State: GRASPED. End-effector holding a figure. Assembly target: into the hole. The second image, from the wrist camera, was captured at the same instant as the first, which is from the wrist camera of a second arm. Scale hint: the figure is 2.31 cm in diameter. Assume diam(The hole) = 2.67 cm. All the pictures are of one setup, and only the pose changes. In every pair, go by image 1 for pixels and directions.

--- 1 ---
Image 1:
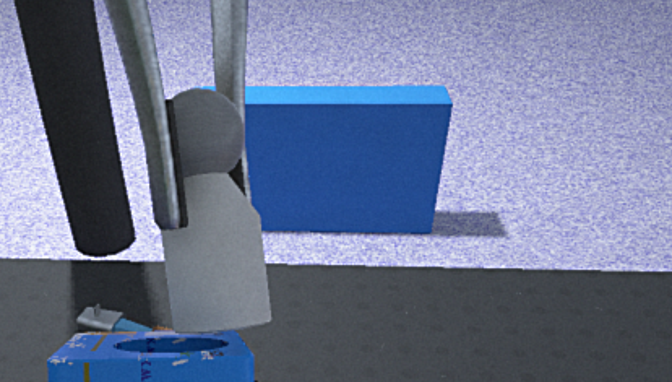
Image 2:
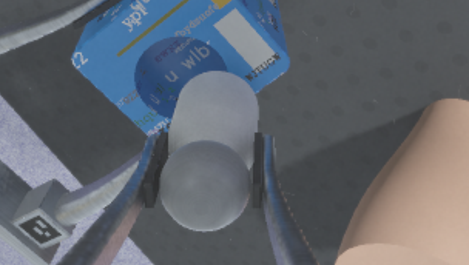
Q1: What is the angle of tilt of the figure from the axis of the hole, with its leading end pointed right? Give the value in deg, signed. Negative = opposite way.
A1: 6
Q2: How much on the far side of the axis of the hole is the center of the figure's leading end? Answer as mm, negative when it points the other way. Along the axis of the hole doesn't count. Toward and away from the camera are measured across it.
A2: 3
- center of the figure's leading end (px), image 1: [222, 326]
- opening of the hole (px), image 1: [171, 344]
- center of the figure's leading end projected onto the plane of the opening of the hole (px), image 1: [223, 341]

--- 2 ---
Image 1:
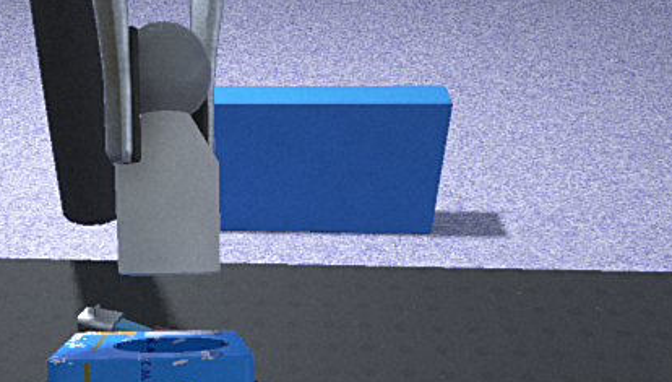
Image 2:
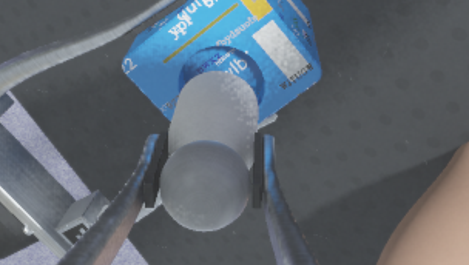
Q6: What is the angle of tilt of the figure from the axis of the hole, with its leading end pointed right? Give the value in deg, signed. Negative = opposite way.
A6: 0
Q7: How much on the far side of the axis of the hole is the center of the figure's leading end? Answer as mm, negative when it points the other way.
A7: 0
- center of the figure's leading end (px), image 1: [169, 273]
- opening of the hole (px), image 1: [171, 344]
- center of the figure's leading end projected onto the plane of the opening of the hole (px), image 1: [171, 344]

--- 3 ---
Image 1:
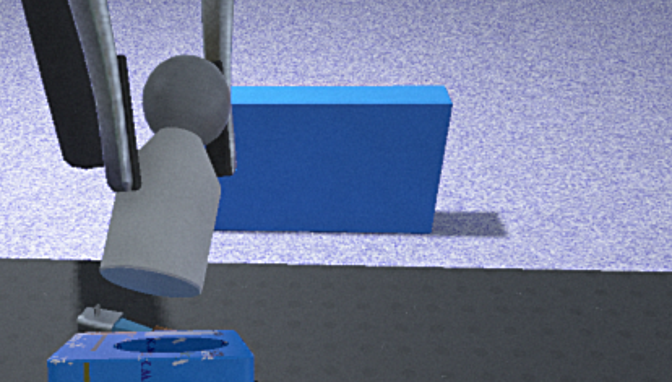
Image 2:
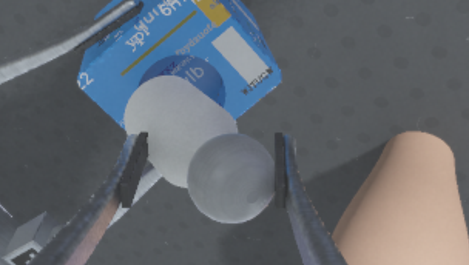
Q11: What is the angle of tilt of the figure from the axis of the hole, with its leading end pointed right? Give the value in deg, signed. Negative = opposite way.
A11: -12
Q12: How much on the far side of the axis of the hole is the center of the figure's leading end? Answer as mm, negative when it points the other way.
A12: -4
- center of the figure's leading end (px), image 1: [150, 283]
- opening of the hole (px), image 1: [171, 344]
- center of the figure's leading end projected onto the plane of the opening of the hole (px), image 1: [152, 347]

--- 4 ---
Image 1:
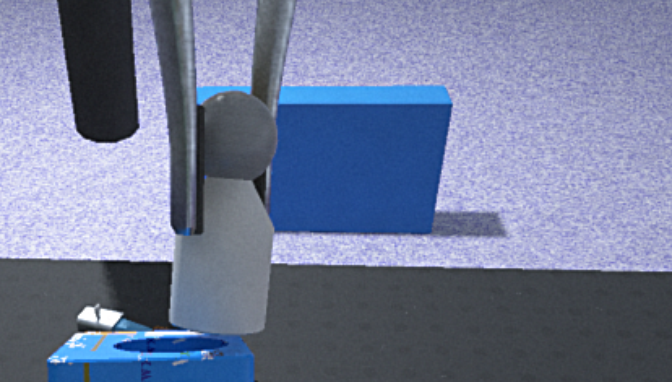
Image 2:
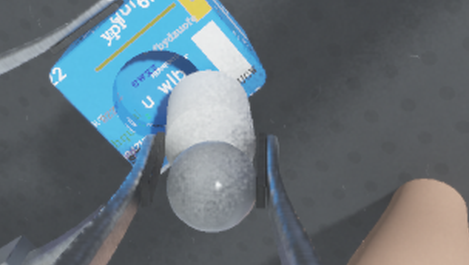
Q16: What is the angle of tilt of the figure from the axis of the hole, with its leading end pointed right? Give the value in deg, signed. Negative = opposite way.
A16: -5
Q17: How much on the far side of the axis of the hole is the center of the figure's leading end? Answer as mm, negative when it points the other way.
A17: 9
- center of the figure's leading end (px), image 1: [216, 325]
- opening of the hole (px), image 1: [171, 344]
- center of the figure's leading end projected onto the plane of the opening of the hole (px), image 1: [216, 338]

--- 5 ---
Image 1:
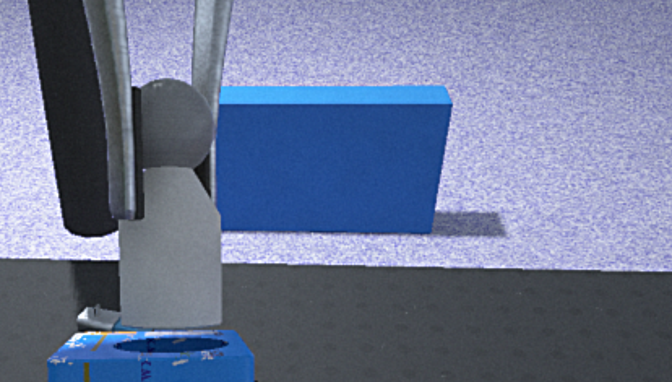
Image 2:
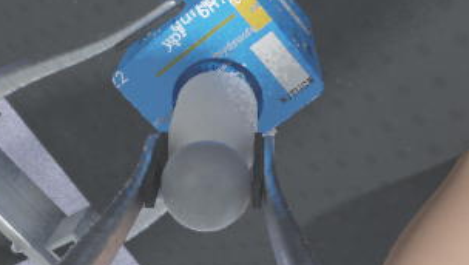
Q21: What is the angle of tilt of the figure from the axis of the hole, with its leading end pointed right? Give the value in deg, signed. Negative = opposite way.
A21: 0
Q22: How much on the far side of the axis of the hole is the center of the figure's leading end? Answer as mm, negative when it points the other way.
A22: 0
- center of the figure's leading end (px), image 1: [171, 324]
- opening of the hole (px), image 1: [171, 344]
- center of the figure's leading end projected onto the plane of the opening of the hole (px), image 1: [172, 344]
